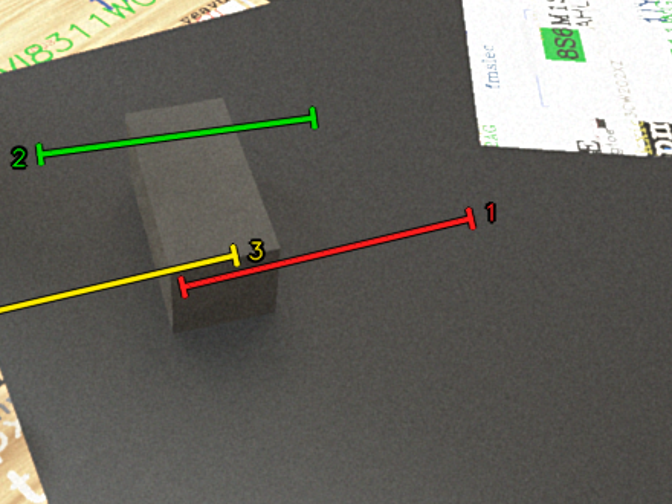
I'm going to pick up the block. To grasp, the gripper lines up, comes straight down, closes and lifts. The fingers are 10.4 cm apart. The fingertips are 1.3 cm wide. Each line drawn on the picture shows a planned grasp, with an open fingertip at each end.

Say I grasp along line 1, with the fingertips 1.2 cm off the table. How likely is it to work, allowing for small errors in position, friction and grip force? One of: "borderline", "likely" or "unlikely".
unlikely
